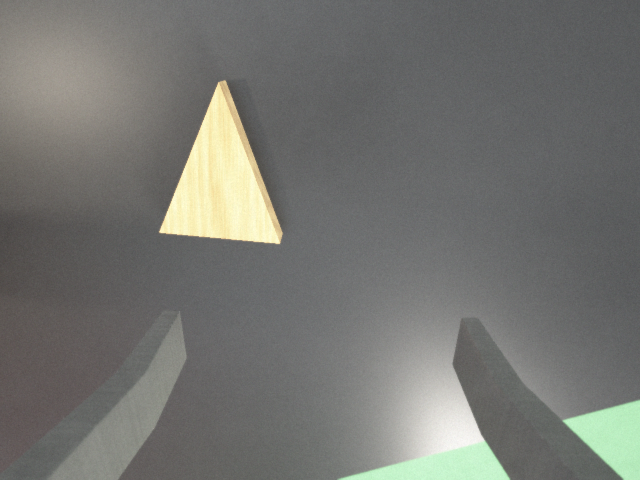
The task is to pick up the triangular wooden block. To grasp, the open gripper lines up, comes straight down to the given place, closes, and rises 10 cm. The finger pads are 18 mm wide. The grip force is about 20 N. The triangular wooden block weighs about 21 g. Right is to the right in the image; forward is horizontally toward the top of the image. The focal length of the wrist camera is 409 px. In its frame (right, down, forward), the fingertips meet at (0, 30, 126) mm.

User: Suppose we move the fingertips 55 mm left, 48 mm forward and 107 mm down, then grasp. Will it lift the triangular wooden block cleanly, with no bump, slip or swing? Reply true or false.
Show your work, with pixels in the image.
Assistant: Open fingertips: (128, 121) and (297, 125)
Their height above the table: 5 mm
Way in: clear.
The fingers overlap it by 9 mm from their tips.
Width at the pads: 22 mm
Once gripped, the pads press on it about 20° from head-on.
Weight: about 21 g
Center of mass: (222, 187), 32 mm horizontally from the middle of where it's gripped
The pads can hold that.
Answer: true
